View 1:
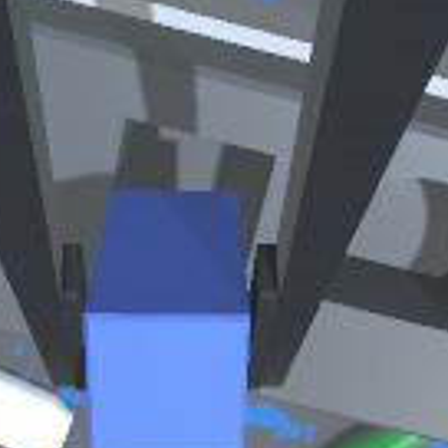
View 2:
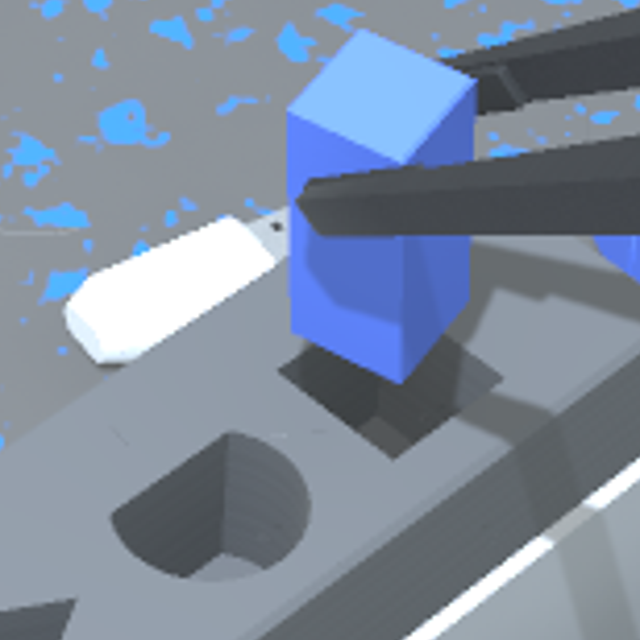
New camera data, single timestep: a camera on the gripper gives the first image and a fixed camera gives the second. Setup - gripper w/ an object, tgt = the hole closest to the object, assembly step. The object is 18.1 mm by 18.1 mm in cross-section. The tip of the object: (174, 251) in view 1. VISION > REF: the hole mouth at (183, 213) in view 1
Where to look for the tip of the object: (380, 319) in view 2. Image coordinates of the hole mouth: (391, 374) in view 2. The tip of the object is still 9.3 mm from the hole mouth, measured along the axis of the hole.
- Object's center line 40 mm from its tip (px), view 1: (167, 368)
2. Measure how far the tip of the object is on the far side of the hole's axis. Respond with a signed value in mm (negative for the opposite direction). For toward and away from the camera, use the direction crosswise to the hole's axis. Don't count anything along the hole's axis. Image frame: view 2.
2
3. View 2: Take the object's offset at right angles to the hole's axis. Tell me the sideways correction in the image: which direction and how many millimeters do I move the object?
Right, 2 mm
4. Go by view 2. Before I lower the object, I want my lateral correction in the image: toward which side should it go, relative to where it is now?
The right.
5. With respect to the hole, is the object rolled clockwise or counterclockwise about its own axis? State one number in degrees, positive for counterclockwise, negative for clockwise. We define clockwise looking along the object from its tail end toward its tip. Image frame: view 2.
12
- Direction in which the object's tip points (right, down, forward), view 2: [-0.03, 0.65, 0.76]
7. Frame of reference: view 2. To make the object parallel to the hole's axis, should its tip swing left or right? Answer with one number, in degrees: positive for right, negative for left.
-3
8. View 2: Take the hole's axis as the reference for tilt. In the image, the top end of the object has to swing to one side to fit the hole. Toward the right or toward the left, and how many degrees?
Toward the right, 3°
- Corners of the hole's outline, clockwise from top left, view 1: (125, 117), (276, 155), (237, 301), (97, 266)
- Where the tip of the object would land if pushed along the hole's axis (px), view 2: (375, 363)
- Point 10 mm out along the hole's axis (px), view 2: (396, 326)
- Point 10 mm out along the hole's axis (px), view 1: (177, 233)
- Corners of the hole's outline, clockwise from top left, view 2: (275, 371), (388, 292), (505, 378), (393, 460)
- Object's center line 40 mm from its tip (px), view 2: (381, 124)
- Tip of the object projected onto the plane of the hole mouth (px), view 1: (180, 232)
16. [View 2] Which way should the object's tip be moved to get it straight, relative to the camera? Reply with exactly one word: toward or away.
toward
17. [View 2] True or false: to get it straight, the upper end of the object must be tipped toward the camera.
False
